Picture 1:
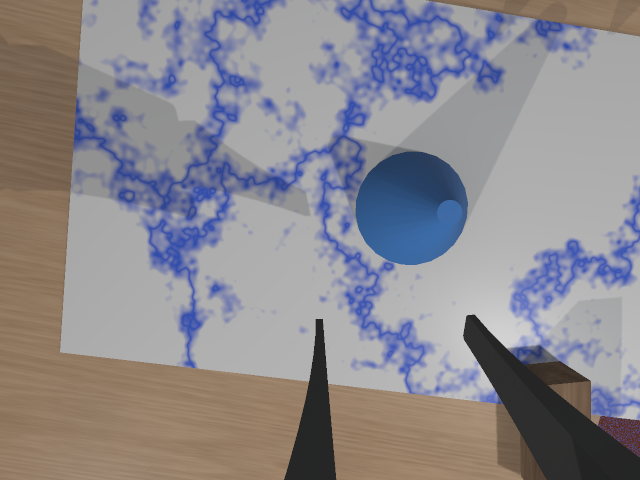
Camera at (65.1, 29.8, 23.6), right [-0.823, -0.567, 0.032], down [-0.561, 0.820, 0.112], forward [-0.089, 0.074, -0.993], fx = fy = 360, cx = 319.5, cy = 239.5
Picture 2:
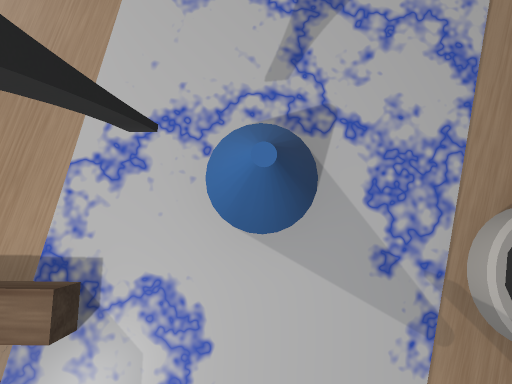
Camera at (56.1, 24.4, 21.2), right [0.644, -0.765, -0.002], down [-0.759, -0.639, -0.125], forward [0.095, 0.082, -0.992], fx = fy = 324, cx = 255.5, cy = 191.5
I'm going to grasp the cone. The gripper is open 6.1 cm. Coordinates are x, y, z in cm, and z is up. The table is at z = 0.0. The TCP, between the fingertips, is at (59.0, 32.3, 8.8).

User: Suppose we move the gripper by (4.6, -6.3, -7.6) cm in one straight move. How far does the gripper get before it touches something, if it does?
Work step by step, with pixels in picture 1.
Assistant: Path of the gripper's tip: (394, 327) to (365, 160)
Height above the table: 8.8 cm to 1.2 cm
After 4.6 cm, a finger hits the cone at (446, 229).
Answer: About 4.6 cm
